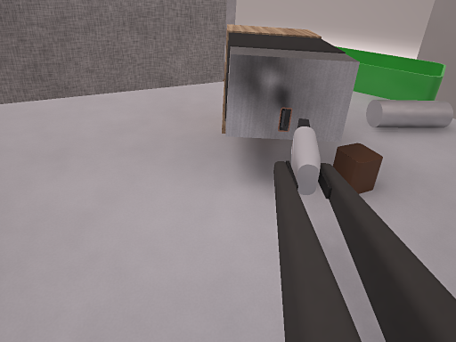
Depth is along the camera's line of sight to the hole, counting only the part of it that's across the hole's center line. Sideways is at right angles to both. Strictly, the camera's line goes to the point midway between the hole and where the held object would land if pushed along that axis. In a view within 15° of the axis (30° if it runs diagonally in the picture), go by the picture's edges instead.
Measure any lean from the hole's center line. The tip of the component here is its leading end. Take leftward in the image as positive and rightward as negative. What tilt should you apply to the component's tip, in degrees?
9°
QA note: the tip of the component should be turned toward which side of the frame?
Left
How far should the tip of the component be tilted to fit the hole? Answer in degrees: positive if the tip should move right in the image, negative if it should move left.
-9°
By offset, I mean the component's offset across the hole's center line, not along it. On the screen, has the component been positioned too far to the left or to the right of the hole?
It has been positioned too far to the right.
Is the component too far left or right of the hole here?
right
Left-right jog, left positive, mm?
5.0 mm
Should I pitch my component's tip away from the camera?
No.
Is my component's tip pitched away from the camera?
Yes.
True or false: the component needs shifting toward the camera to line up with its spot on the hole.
False
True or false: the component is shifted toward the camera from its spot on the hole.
True
